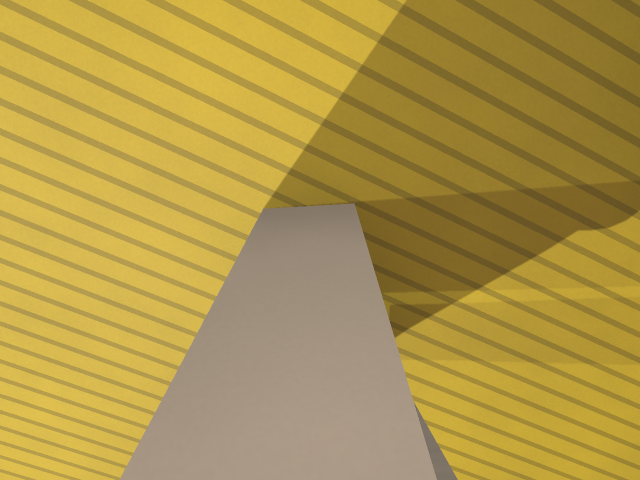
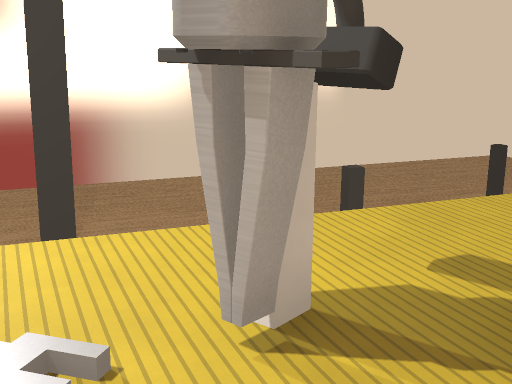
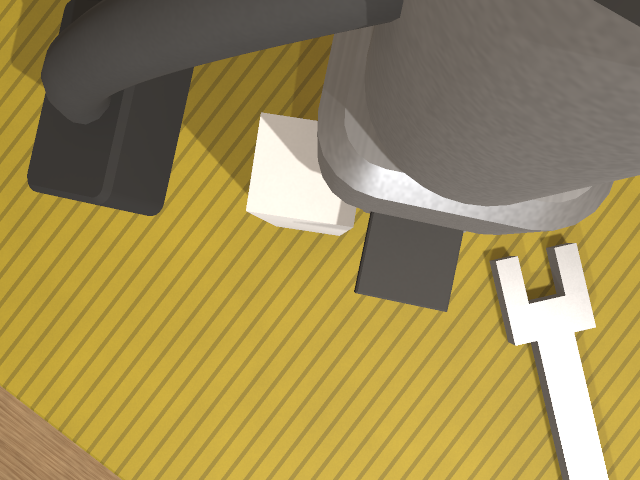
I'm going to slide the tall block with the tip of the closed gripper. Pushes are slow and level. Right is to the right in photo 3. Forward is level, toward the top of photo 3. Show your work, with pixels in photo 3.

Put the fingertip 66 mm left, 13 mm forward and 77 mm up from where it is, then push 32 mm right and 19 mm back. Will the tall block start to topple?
Center of mass: (310, 189)
Path: (201, 115) to (303, 175)
The push is 89 mm up, and the edge of the base is 17 mm past the center of mass.
Tipping takes table friction over about 0.2, and most tables have more.
Answer: Yes
